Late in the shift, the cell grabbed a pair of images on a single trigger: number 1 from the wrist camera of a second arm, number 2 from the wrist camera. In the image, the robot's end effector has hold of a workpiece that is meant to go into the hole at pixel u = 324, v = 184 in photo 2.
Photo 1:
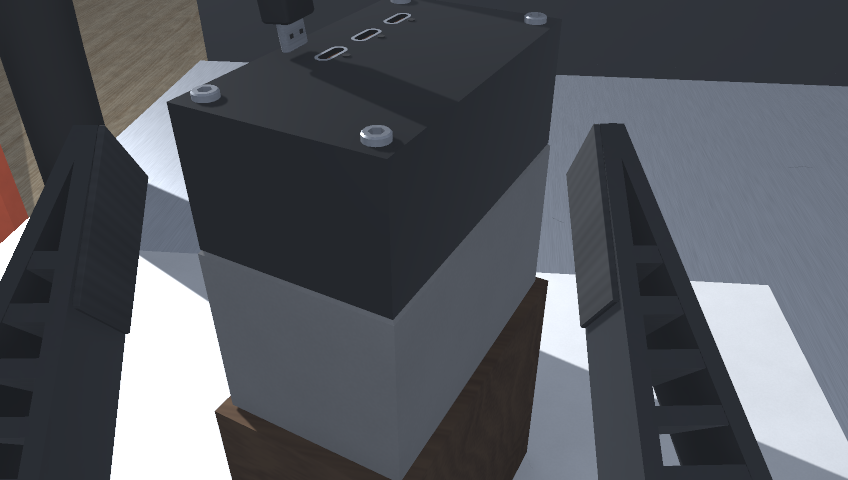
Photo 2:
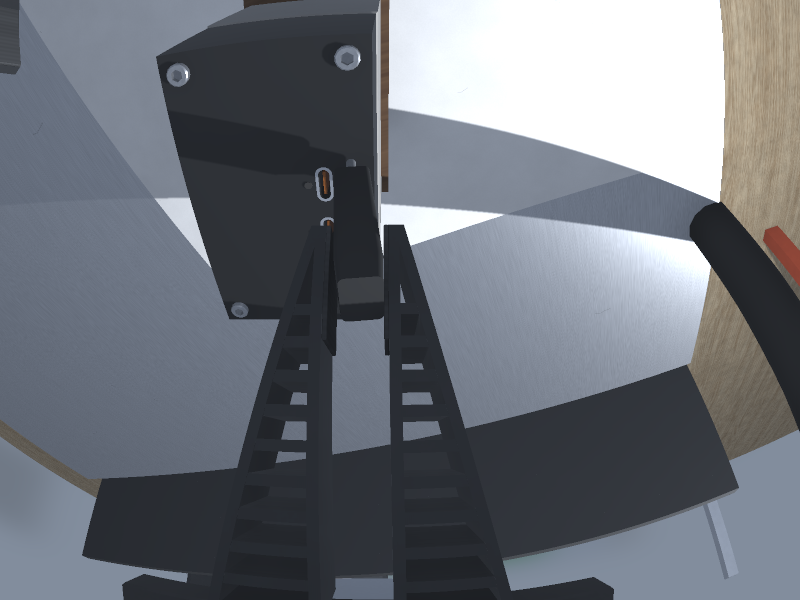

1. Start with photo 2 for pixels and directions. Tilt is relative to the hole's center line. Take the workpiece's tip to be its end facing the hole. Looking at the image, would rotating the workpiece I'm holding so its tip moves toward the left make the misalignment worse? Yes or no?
Yes
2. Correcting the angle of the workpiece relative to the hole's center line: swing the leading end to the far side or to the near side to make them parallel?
near side
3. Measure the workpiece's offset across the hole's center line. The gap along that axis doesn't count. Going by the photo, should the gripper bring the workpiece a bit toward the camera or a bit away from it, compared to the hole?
A bit away from the camera, 5.5 mm.
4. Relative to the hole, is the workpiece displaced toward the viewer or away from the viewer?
Toward the viewer
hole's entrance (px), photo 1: (331, 53)
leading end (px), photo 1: (295, 47)
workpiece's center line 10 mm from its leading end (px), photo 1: (285, 4)
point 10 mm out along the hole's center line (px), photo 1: (327, 10)
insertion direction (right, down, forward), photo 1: [0.00, 0.82, 0.57]
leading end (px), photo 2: (351, 173)
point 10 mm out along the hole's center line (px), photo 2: (319, 204)
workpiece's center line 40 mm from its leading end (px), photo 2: (359, 269)
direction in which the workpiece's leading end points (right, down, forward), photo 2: [-0.13, -0.66, 0.74]
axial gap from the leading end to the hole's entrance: 0.0015 m
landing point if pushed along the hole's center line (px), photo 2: (351, 170)
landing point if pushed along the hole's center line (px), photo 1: (295, 53)
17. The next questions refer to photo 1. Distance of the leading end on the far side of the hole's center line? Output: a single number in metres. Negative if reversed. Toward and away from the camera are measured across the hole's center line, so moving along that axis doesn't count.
0.0014
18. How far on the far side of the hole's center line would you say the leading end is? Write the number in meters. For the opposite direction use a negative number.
0.0014
